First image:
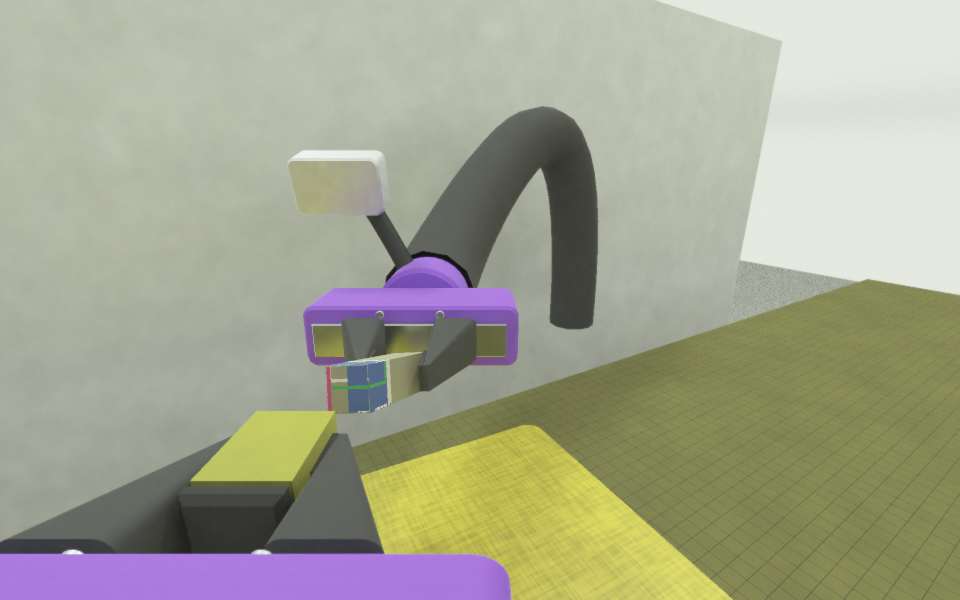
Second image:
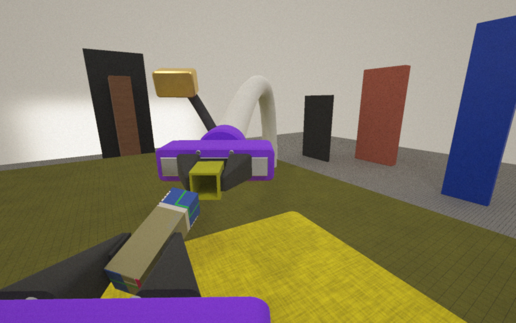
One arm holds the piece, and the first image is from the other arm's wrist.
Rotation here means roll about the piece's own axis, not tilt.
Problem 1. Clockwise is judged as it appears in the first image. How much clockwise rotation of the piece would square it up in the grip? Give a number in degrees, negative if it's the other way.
4
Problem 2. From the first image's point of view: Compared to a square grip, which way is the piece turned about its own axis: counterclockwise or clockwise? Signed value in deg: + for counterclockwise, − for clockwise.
4
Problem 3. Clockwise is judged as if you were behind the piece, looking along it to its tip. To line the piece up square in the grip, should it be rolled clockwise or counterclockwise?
counterclockwise
